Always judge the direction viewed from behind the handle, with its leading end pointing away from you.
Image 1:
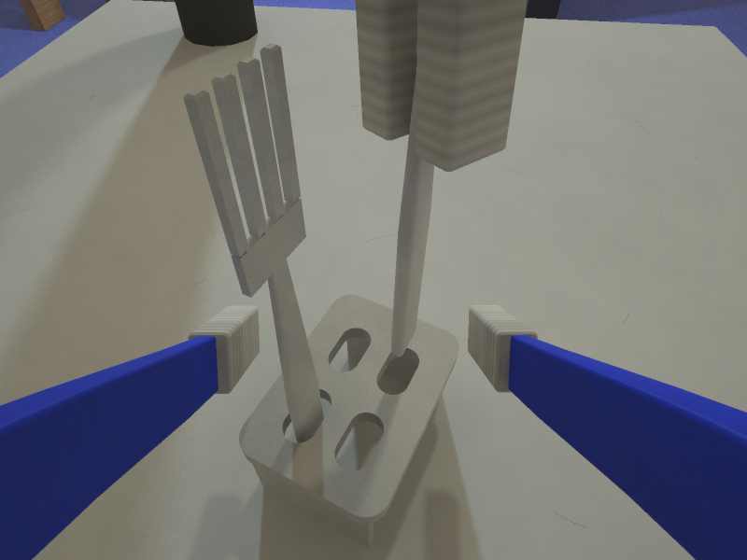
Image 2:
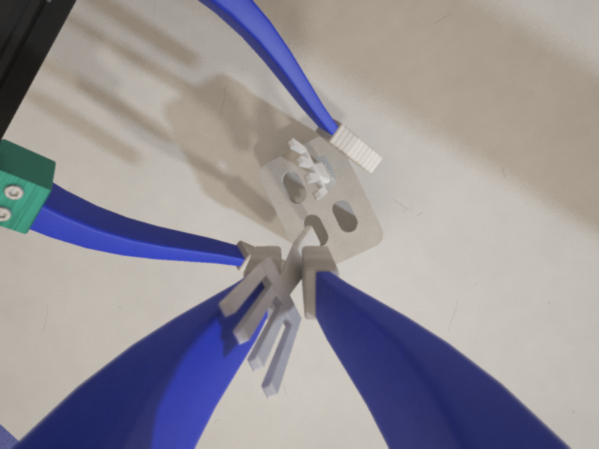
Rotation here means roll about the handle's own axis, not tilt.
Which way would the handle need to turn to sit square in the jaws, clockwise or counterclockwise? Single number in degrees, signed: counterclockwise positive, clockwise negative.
-27
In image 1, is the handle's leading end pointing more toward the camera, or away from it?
away
